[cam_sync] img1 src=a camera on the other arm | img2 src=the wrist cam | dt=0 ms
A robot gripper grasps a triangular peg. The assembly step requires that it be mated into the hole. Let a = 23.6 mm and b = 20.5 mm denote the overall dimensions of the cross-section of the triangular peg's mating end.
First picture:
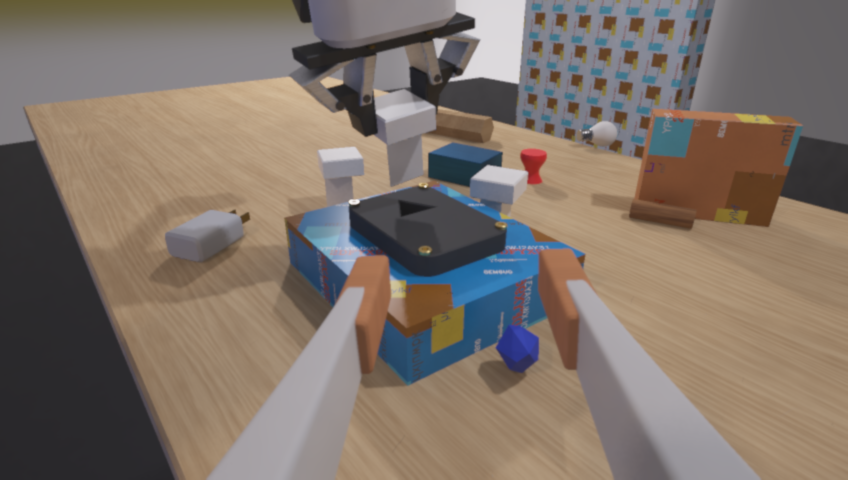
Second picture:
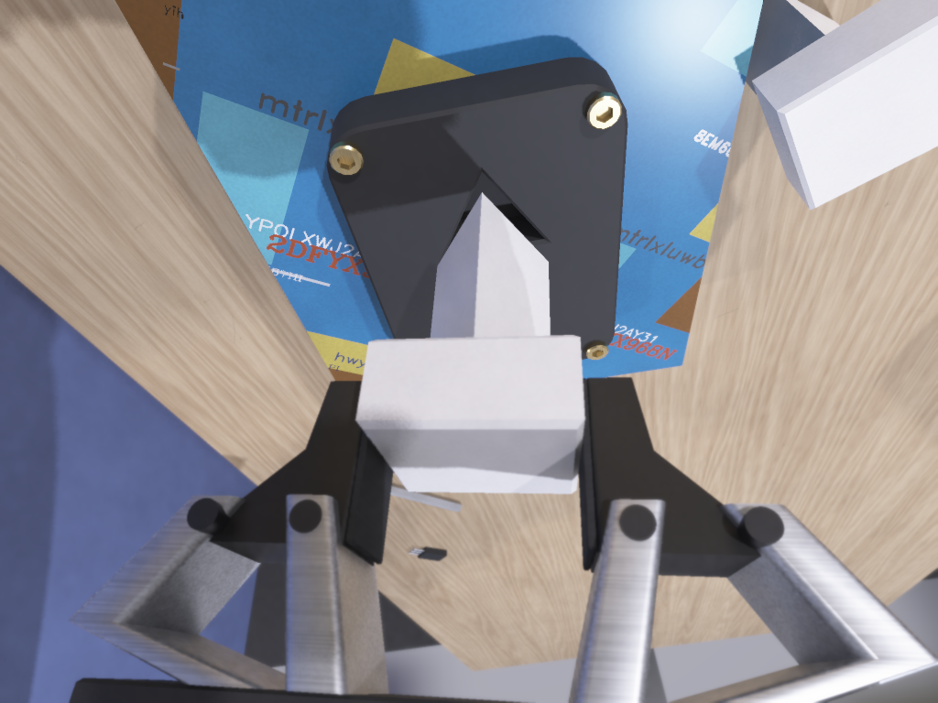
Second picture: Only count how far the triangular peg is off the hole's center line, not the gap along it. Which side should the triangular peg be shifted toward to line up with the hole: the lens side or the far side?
the far side
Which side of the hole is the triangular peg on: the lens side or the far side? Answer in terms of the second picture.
the lens side
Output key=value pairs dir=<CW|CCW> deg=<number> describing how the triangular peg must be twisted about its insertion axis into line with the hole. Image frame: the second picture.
dir=CCW deg=1.6
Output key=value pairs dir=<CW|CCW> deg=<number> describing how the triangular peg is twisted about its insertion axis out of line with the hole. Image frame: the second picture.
dir=CW deg=1.6
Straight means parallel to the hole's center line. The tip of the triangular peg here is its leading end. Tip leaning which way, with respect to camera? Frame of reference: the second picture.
Toward the camera.
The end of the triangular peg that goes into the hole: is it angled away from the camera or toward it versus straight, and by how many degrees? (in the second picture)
Toward the camera, 8.0°
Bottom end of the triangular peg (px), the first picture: (401, 177)
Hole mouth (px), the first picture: (411, 207)
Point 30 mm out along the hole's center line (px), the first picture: (411, 160)
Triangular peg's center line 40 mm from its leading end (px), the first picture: (396, 116)
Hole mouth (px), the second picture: (490, 226)
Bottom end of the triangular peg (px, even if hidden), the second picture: (489, 239)
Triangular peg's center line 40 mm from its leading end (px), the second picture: (481, 421)
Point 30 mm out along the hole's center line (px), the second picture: (505, 320)
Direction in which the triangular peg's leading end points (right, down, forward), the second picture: [0.05, -0.86, 0.50]
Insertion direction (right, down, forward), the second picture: [-0.07, -0.77, 0.63]
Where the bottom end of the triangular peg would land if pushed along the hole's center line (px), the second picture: (482, 190)
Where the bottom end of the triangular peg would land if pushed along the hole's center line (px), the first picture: (401, 202)
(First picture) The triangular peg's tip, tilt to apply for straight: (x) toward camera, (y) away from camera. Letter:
x
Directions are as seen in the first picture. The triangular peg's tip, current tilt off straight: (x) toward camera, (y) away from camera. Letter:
y
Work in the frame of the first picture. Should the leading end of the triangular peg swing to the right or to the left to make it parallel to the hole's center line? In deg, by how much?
Left, 2.8°
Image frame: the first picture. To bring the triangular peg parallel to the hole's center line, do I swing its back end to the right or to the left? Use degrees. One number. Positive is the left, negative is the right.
-2.8
